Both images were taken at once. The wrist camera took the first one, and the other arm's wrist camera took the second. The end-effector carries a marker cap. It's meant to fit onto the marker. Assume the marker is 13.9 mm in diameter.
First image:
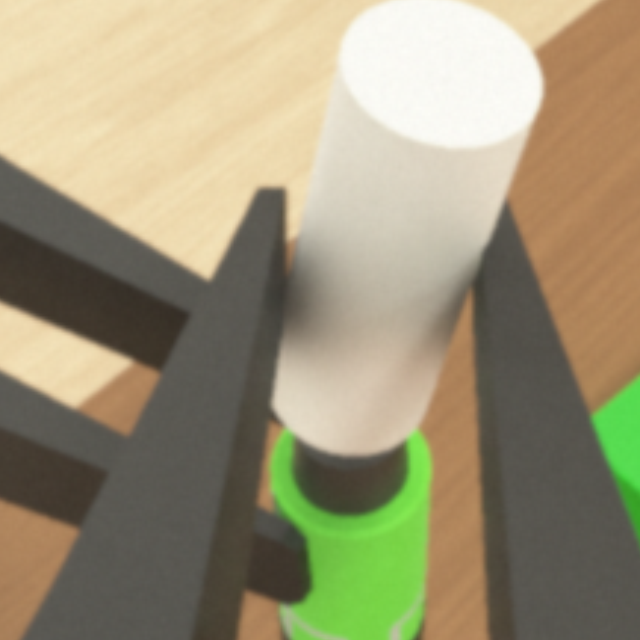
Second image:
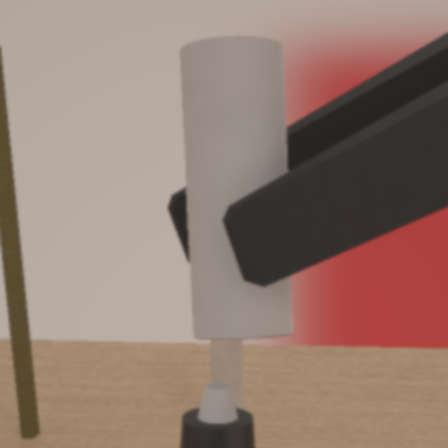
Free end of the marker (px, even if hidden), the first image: (349, 390)
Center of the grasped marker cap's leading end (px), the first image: (347, 382)
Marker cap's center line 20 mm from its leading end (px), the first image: (382, 266)
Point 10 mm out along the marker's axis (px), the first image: (349, 334)
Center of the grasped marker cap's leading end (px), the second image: (243, 336)
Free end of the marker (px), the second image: (217, 386)
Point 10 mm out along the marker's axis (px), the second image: (217, 329)
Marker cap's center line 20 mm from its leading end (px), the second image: (238, 217)
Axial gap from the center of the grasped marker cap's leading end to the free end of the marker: 8.3 mm
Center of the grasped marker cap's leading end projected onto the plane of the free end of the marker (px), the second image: (242, 382)
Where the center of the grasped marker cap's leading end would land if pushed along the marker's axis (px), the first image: (348, 429)
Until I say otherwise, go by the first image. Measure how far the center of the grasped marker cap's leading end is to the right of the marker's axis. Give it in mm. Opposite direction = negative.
-0.2
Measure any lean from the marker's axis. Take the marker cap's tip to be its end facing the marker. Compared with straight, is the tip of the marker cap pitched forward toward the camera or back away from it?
The tip is pitched back away from the camera.
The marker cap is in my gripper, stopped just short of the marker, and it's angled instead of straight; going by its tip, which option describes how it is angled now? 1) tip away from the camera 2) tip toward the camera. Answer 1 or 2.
1
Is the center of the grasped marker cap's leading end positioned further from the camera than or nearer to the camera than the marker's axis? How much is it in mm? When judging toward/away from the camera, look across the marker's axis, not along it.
4.9 mm nearer
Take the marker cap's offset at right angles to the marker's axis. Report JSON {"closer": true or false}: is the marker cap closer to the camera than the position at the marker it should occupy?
{"closer": true}
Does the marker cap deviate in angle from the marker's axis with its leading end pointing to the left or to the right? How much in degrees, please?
10 degrees left
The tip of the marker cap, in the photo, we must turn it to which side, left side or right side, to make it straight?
right
